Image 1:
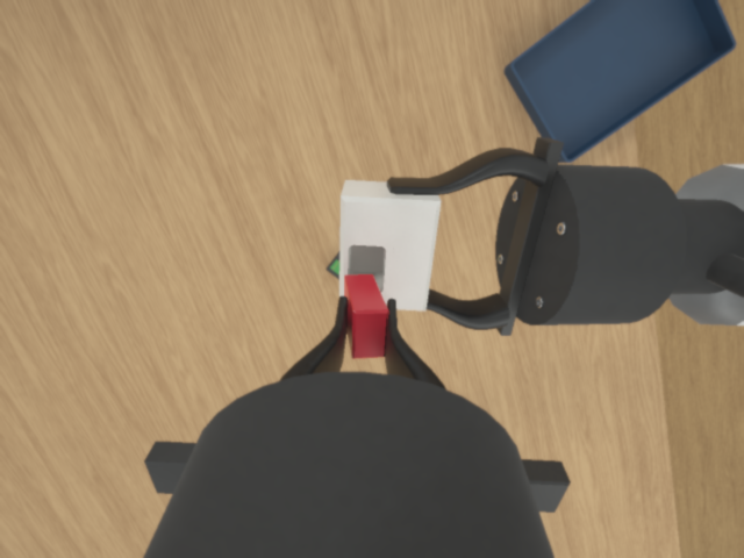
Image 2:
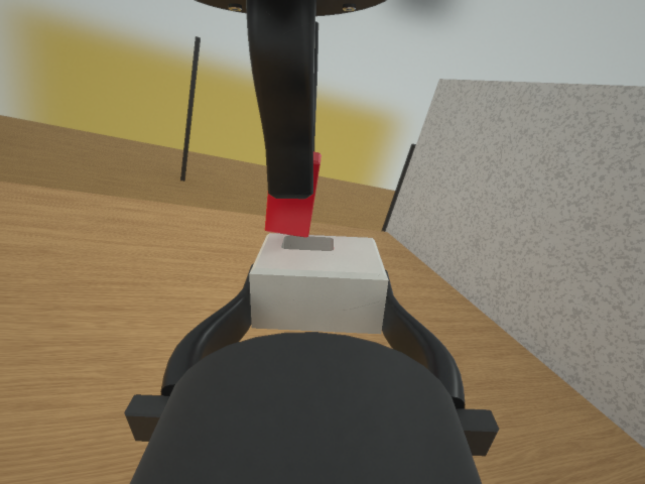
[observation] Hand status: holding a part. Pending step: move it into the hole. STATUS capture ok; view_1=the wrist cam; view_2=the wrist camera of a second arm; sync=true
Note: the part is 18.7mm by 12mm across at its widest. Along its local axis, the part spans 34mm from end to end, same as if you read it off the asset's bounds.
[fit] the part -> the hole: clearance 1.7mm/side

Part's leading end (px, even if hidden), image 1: (358, 294)
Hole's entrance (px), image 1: (366, 270)
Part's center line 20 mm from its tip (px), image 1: (364, 317)
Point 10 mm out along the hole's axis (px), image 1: (365, 281)
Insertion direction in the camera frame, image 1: [0.02, -0.48, 0.88]
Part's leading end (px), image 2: (287, 228)
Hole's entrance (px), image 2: (308, 242)
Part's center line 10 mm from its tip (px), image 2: (290, 208)
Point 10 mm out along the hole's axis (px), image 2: (308, 221)
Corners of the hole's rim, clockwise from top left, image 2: (284, 235), (333, 237), (334, 251), (280, 248)
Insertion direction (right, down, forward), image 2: [-0.04, 0.92, 0.38]
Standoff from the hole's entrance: 5.1 mm
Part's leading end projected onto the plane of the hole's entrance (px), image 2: (287, 239)
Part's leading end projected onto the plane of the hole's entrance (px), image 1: (358, 288)

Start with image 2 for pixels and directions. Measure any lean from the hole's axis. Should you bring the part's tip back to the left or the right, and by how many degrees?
The right, 6°

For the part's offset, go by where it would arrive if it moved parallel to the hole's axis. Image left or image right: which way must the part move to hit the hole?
Image right

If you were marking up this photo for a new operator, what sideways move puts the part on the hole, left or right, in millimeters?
Right, 8.9 mm

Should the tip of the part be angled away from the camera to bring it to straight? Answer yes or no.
no

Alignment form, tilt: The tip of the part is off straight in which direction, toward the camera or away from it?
The tip is off straight by 10° away from the camera.

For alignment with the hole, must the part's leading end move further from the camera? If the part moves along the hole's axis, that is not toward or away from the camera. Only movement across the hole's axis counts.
No

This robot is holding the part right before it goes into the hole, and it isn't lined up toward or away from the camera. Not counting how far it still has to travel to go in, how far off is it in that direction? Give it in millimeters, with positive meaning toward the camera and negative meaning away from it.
-3.6 mm

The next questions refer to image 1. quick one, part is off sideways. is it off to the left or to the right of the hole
to the left

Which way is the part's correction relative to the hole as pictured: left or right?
Right
